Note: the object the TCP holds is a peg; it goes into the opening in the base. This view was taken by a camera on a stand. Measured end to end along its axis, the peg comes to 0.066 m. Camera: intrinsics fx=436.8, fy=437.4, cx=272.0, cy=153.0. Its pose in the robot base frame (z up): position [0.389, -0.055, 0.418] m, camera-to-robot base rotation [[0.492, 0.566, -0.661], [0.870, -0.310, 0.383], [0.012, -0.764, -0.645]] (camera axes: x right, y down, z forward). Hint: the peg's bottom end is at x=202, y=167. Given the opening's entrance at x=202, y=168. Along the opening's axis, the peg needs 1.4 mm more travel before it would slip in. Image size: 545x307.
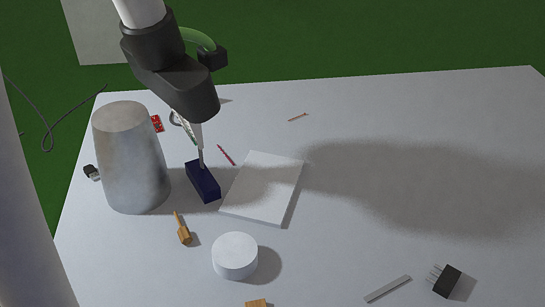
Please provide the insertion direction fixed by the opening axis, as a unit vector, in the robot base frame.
[0.00, 0.00, -1.00]
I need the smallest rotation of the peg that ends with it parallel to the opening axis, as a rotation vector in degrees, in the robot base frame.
[0, -1, 0]
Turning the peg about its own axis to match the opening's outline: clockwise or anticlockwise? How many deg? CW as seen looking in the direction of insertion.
Can't tell exactly from this view: probably between 55° clockwise and 17° anticlockwise. I'd look again from closer, or from another side.
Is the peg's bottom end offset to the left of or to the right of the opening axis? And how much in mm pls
0.0 mm
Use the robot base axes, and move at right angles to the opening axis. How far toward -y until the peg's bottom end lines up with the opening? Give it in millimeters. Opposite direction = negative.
0.0
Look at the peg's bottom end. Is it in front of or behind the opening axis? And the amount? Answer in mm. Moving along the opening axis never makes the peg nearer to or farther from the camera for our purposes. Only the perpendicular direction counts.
Hard to tell from this view: probably between 7.0 mm in front and 3.0 mm behind. A closer look or another angle would help.
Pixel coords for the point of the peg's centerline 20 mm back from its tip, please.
x=201, y=157
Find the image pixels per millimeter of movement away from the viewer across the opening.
0.4
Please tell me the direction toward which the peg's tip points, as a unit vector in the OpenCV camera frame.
[-0.02, 0.75, 0.66]
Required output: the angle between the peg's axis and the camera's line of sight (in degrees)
47
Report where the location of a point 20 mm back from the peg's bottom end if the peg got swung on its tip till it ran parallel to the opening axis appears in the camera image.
x=200, y=157
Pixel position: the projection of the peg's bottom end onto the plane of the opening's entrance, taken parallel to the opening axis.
x=202, y=168
